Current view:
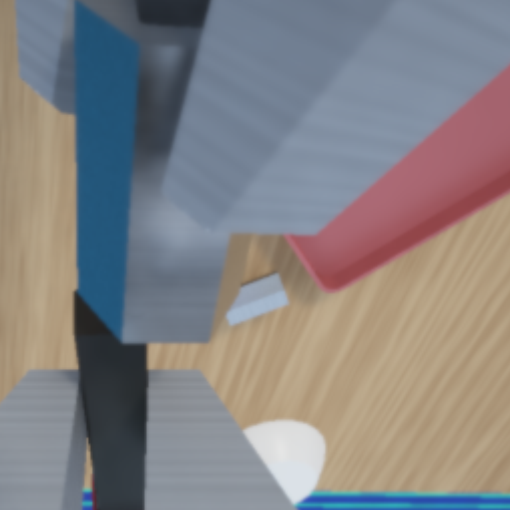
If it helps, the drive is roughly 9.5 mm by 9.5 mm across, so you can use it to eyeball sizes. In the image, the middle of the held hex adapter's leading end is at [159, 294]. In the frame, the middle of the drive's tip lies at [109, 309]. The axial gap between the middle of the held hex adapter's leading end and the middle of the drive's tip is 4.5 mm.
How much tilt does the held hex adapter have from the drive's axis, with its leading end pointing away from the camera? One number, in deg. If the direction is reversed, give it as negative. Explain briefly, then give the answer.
Leading end at [159, 294]
30 mm back along its center line: [186, 49]
If it were straight, that would be at [156, 45]
The difference has a component of 3.7 px toward the camera
At about 4.29 px/mm, that's 3.7 / 4.29 = 0.9 mm
Its back end leans asin(0.9 / 30) = 2° that way, so its leading end points away from the camera
=> 2
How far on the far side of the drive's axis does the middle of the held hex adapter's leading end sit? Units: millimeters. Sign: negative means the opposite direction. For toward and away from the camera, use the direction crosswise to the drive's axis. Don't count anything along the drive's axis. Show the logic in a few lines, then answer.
Leading end at [159, 294], drive at [109, 309]
Gap along the axis ≈ 4.5 mm
Pushed straight on, it lands at [159, 321]
Its miss has a component of 13.6 px toward the camera
Scale that way ≈ 5.0 px/mm
Offset = 13.6 / 5.0 = 2.7 mm
=> -2.7
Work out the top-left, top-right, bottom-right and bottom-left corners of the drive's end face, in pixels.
[73, 289], [142, 285], [147, 331], [73, 336]
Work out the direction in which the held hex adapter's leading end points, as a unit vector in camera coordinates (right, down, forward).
[-0.09, 0.66, 0.75]
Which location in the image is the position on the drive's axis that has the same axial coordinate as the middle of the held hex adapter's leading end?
[106, 283]
